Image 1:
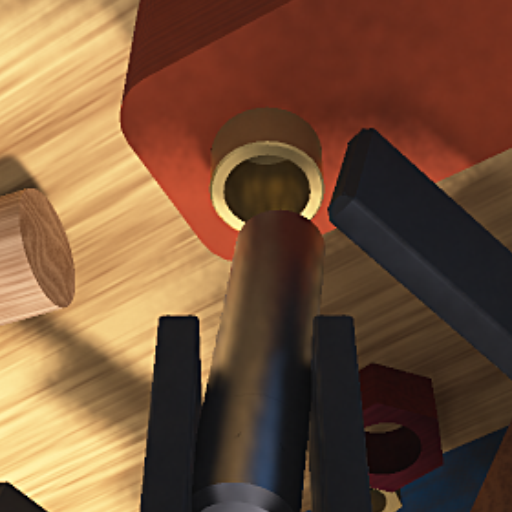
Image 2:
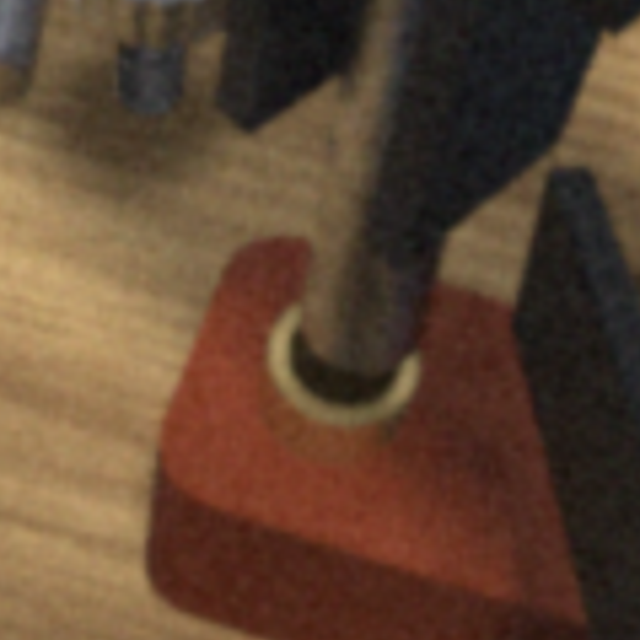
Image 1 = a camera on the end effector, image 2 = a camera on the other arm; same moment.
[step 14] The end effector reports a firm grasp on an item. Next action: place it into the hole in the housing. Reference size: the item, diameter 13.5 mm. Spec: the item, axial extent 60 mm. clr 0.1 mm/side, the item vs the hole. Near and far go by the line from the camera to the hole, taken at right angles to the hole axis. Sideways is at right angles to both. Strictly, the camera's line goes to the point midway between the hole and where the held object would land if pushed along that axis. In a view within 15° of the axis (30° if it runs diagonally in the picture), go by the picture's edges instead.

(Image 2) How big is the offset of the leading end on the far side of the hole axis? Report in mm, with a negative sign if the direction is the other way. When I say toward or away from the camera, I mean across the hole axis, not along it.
-2.9
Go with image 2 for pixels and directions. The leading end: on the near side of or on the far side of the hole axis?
near side
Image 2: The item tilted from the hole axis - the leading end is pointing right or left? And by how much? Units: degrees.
right, 3°
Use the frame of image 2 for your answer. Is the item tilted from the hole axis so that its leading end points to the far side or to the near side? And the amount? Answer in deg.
near side, 6°
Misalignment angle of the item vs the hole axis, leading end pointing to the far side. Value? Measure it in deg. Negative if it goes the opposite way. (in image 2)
-6
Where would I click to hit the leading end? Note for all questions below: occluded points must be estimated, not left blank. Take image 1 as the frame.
[281, 242]
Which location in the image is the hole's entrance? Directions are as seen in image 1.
[267, 192]
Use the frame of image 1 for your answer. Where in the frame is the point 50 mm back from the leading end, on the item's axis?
[247, 471]
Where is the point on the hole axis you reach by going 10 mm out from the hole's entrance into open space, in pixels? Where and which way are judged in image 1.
[267, 229]
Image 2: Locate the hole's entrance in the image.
[344, 356]
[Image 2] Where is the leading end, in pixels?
[359, 331]
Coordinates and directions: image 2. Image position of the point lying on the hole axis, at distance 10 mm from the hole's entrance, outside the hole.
[358, 310]
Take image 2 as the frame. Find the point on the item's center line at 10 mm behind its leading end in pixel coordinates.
[372, 272]
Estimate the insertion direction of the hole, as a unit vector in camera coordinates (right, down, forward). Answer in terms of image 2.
[-0.02, 0.62, 0.79]
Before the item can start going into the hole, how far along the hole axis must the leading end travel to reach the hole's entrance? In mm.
10.6 mm
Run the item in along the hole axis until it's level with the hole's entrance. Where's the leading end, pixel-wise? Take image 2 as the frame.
[344, 378]
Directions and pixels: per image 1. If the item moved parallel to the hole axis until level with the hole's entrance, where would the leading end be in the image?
[280, 203]
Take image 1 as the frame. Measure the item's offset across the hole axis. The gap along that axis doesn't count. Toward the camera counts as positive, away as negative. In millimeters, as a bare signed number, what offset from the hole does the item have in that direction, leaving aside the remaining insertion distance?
-2.2
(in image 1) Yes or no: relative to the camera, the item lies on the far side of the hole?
Yes
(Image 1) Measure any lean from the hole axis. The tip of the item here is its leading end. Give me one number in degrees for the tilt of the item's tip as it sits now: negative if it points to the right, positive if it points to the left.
-6°
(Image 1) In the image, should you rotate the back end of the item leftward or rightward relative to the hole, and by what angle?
Rightward, 6°
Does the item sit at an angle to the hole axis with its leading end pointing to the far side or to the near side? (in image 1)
far side
